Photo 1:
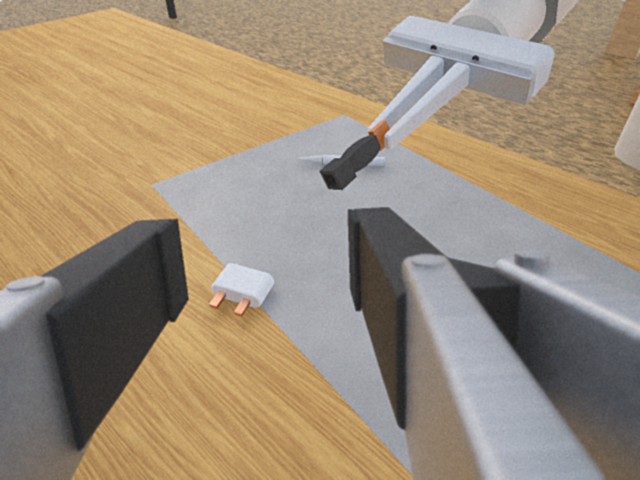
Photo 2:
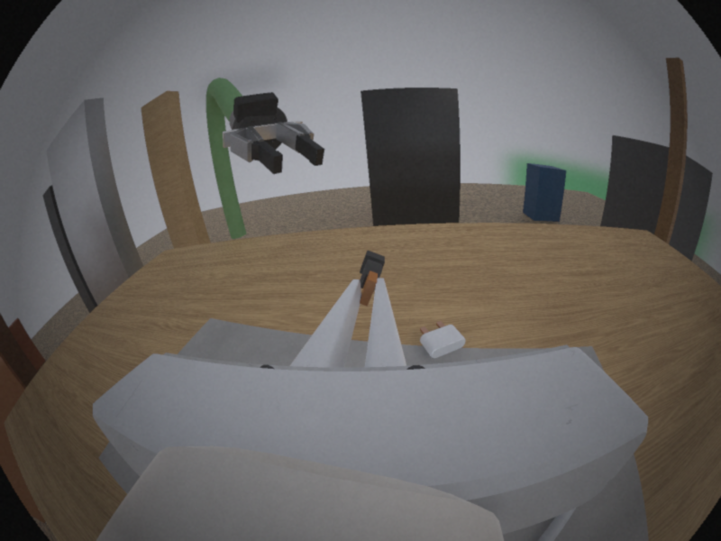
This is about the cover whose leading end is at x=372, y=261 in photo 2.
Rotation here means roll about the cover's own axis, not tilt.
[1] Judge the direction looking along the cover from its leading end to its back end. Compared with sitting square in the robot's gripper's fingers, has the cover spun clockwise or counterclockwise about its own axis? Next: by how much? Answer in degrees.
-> 24 degrees counterclockwise
